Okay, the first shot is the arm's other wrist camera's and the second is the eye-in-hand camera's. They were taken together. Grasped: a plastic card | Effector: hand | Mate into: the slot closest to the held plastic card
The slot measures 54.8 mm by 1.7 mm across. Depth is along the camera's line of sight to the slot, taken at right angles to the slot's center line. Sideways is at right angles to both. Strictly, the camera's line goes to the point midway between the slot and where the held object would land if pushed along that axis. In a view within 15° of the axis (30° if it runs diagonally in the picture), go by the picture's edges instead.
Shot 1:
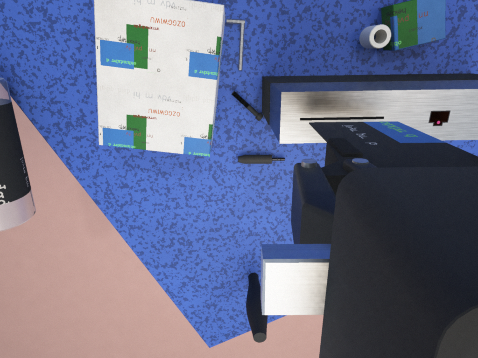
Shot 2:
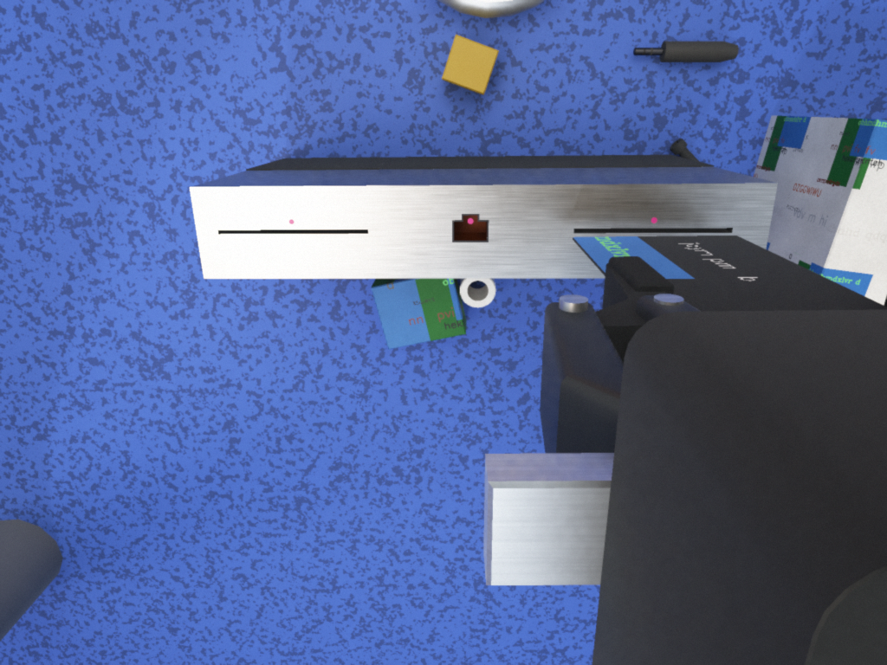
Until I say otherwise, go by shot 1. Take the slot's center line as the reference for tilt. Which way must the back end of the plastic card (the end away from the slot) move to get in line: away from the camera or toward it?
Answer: Away from the camera

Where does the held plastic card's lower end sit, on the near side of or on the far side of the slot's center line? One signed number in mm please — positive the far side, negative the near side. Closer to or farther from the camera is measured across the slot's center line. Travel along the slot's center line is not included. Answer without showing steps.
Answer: +2.5

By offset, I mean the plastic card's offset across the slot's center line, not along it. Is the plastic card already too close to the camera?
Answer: No
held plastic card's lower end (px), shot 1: [353, 122]
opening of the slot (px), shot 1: [342, 118]
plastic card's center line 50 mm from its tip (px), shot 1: [387, 143]
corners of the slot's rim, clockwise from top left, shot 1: [301, 117], [383, 116], [382, 119], [300, 120]
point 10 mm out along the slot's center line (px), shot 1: [347, 121]
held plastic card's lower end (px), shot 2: [654, 237]
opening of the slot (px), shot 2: [652, 230]
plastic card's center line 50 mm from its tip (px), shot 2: [716, 279]
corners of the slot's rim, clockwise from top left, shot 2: [576, 228], [730, 227], [730, 232], [575, 233]
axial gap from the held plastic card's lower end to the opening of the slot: 12.0 mm
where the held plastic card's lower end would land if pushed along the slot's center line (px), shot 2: [644, 230]
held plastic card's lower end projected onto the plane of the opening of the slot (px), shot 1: [346, 118]
